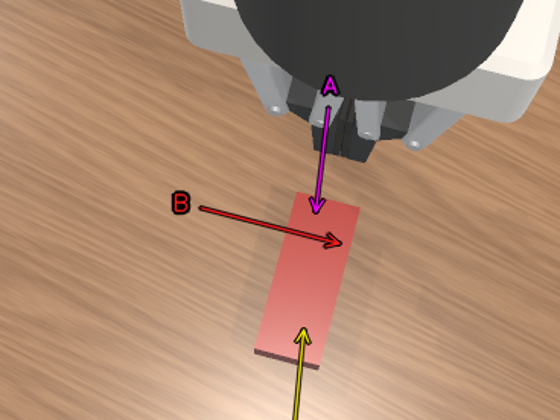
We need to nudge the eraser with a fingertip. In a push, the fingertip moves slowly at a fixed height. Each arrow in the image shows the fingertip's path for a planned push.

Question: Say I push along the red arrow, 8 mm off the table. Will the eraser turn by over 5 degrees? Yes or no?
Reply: Yes
